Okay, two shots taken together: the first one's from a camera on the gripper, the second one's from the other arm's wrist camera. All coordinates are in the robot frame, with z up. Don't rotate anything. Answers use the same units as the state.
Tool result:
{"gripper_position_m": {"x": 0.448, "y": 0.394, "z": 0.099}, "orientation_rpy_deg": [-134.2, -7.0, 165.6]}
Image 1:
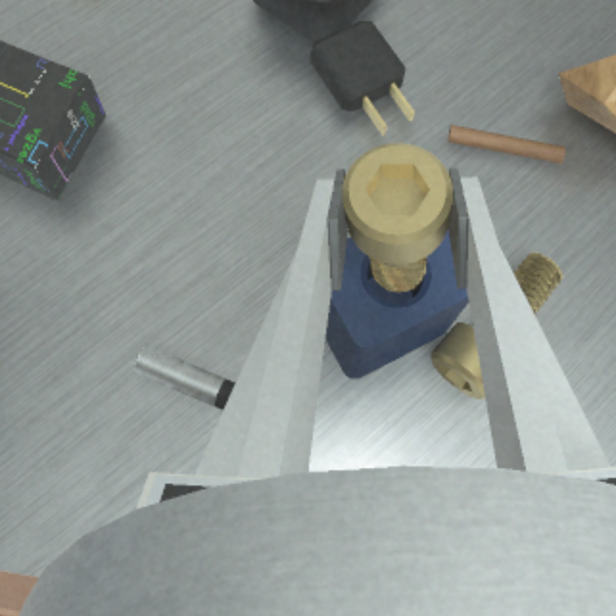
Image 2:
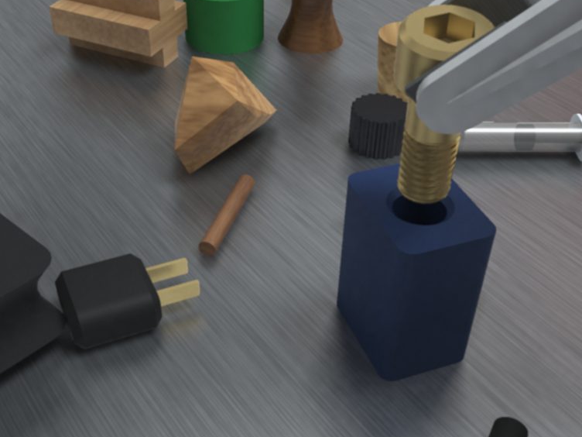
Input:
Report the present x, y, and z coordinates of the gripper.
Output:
{"x": 0.448, "y": 0.394, "z": 0.099}

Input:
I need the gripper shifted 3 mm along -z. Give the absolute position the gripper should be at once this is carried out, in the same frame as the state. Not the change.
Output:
{"x": 0.448, "y": 0.394, "z": 0.096}
